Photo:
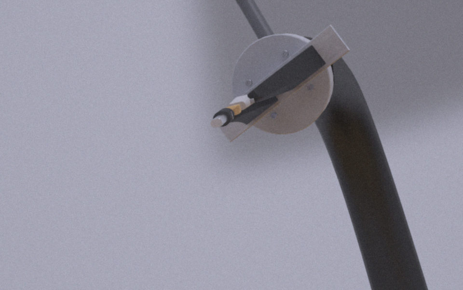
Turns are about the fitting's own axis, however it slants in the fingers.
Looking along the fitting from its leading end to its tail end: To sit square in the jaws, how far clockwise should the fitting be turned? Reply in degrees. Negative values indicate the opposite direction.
-24
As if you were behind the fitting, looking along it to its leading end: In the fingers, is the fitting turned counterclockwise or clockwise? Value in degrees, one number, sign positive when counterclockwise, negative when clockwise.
+24
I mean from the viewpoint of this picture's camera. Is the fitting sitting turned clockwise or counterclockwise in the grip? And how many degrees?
Clockwise, 24 degrees
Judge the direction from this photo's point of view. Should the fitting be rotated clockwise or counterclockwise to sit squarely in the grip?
Counterclockwise
